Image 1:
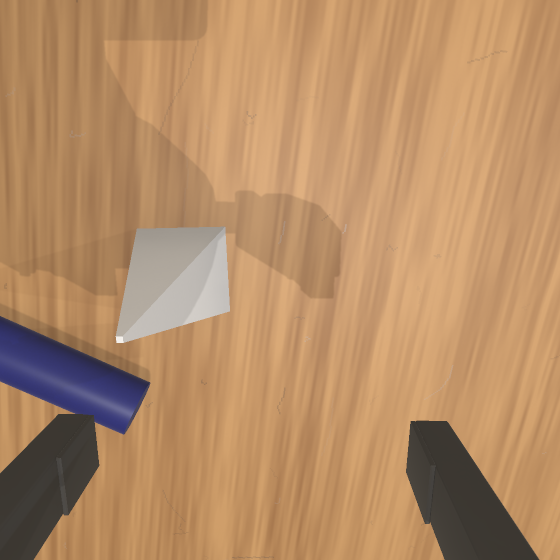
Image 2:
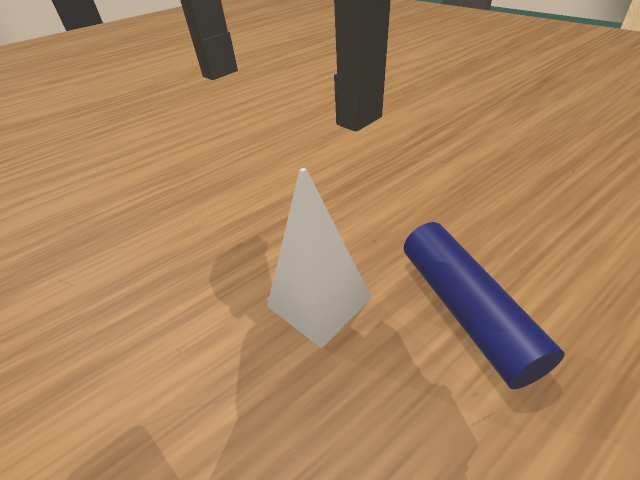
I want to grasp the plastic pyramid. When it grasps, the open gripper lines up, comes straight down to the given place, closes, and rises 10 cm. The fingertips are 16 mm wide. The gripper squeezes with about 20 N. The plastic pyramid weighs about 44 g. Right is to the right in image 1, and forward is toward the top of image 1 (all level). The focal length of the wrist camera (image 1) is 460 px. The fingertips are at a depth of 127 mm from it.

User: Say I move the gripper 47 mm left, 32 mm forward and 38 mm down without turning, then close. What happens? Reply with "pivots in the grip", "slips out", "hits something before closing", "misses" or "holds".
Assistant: holds
